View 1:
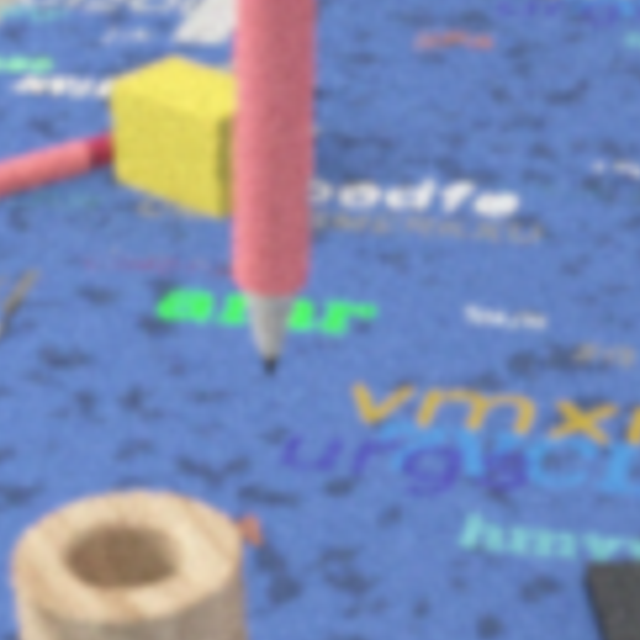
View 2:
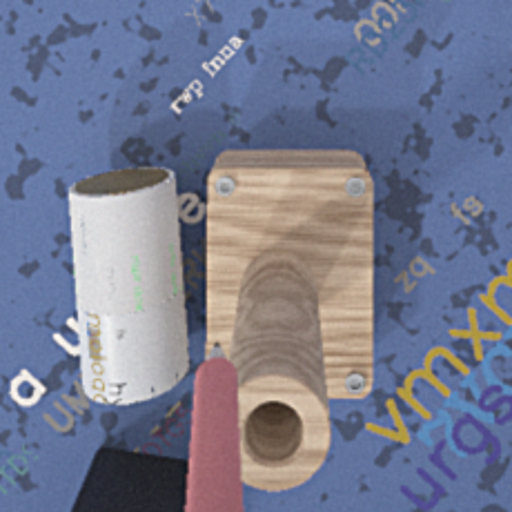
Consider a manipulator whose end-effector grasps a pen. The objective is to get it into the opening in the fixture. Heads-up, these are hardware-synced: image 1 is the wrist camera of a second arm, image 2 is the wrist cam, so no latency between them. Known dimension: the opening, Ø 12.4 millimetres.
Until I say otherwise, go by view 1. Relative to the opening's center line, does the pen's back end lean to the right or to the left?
right
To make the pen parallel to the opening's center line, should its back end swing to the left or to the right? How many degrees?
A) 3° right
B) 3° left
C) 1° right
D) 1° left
B
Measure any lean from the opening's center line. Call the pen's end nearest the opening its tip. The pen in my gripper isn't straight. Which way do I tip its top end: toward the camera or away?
Away from the camera.
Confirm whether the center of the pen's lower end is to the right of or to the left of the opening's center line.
right
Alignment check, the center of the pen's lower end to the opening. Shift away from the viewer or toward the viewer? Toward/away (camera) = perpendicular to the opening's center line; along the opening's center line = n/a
toward
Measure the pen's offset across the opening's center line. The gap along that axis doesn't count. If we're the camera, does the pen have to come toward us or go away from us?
toward us
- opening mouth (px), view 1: (127, 551)
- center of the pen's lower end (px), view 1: (270, 375)
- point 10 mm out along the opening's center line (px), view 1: (118, 466)
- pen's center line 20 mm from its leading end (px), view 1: (272, 203)
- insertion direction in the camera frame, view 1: [0.04, 0.77, 0.64]
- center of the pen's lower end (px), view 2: (217, 343)
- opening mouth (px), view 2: (274, 433)
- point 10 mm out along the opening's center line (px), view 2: (272, 468)
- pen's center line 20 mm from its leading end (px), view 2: (216, 407)
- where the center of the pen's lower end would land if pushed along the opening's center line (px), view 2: (221, 321)
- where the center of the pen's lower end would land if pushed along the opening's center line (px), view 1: (273, 446)
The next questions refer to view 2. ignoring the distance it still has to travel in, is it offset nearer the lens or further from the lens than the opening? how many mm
nearer the lens, 21.4 mm
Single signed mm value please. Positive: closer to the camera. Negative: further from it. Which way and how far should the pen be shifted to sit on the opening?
-21.4
